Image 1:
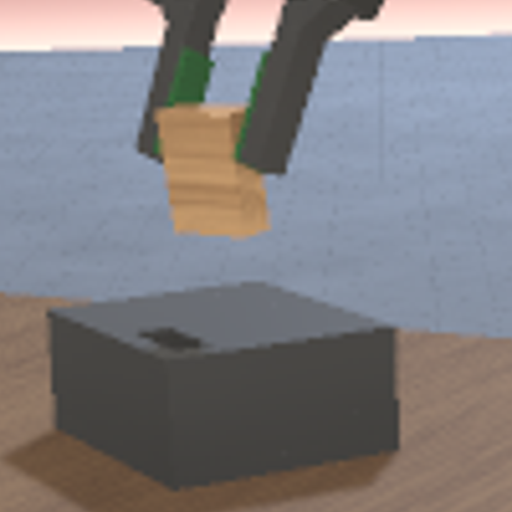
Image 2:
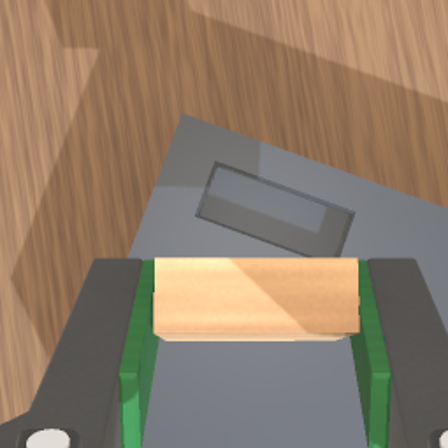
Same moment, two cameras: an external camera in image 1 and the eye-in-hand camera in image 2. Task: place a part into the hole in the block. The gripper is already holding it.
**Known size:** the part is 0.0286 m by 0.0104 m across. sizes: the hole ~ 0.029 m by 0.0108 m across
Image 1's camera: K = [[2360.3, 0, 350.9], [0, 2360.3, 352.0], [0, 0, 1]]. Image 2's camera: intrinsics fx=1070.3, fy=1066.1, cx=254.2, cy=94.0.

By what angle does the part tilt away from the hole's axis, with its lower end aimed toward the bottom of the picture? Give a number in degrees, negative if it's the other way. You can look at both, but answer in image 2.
7
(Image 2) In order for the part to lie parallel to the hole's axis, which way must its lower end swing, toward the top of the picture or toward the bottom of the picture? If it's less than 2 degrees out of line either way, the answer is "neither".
Up
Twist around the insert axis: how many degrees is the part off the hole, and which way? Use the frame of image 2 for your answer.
20°, counterclockwise
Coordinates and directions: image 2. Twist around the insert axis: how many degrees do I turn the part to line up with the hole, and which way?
20°, clockwise
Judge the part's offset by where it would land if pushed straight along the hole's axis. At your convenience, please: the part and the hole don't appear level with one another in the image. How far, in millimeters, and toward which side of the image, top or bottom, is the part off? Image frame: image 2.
Toward the bottom, 17 mm
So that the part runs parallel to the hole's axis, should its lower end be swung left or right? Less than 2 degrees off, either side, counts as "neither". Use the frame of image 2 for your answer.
neither
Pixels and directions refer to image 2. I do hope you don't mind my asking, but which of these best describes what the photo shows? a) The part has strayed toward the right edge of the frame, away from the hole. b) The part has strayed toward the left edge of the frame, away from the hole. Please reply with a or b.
b
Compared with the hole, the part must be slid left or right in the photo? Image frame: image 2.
Right
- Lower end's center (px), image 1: (222, 230)
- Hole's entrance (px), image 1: (171, 338)
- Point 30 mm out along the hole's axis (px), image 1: (166, 235)
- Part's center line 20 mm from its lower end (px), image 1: (211, 162)
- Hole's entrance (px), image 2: (275, 214)
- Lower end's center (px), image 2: (250, 309)
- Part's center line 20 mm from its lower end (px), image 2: (253, 302)
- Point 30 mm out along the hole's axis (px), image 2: (279, 208)
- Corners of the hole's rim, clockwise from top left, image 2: (216, 164), (352, 213), (334, 264), (198, 214)
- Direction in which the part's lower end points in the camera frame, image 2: [-0.03, 0.25, 0.97]
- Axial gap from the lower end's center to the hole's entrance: 2.9 cm
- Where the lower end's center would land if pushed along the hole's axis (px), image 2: (250, 301)
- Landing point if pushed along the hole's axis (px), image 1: (226, 329)
